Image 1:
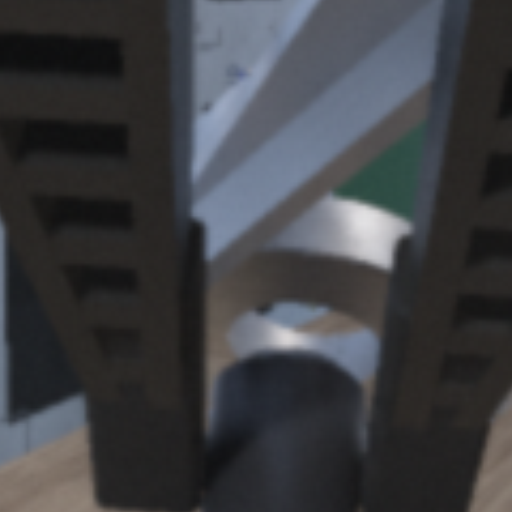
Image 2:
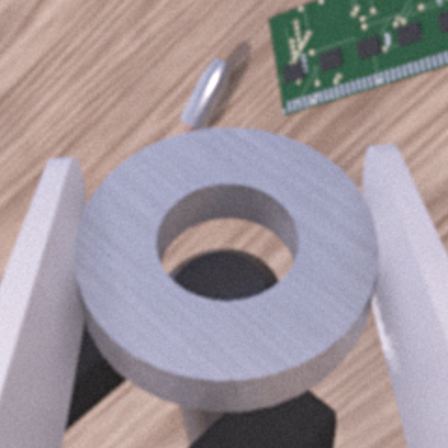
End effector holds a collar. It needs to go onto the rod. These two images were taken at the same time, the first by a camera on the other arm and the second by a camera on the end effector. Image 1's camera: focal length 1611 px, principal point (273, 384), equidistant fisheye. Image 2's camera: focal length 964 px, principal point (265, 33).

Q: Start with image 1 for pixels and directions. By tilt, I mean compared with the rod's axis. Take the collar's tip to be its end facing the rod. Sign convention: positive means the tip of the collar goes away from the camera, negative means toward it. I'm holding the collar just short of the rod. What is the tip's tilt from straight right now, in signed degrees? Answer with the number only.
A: -3
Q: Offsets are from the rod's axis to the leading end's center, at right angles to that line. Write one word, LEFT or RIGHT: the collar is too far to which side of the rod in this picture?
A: RIGHT
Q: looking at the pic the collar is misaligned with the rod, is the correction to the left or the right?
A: to the left
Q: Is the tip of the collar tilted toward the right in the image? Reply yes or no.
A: no
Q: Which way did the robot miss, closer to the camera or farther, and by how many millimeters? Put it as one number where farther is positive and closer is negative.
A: +1 mm
